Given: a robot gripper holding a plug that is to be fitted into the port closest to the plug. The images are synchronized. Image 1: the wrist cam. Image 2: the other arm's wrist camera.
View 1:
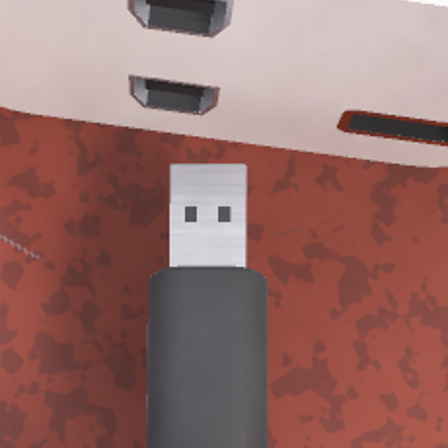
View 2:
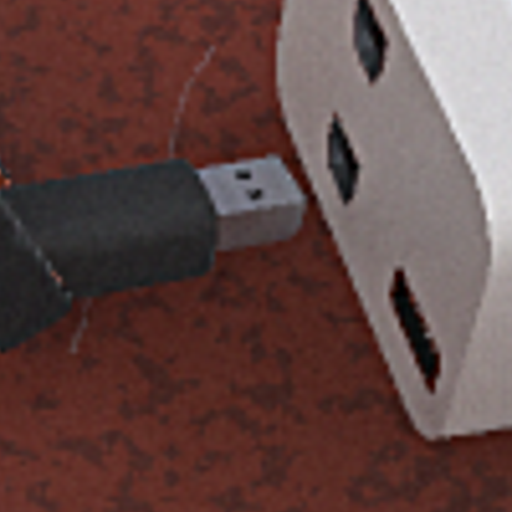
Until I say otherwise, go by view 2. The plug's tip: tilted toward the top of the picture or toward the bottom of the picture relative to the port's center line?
Up
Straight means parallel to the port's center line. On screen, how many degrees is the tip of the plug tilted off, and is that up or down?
1.6°, up
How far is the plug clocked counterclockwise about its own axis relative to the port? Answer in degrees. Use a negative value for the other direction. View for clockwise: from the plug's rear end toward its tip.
5.9
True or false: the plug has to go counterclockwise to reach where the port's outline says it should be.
False.
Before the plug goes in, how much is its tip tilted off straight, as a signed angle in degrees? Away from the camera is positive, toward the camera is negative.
+6.9°
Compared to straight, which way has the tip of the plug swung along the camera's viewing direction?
Away from the camera
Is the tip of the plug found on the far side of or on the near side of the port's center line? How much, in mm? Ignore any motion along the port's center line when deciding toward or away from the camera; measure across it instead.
Near side, 3 mm
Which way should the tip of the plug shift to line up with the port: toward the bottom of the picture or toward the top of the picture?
Up
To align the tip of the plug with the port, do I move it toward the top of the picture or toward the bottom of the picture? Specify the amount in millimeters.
Up, 4 mm
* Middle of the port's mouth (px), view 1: [173, 96]
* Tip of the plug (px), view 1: [209, 176]
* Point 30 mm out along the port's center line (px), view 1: [142, 366]
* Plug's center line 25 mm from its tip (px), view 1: [208, 401]
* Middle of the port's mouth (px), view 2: [342, 162]
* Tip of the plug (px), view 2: [288, 200]
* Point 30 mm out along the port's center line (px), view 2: [102, 196]
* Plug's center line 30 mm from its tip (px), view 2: [52, 241]
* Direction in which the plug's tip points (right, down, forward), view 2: [0.95, -0.14, 0.26]
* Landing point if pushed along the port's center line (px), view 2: [355, 190]
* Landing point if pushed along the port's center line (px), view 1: [218, 101]
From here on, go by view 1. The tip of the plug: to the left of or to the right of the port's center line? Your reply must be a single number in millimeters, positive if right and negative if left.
5
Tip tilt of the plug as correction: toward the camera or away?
As correction, the tip should be tilted 4.3° toward the camera.
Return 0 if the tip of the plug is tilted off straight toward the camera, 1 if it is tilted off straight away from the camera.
1
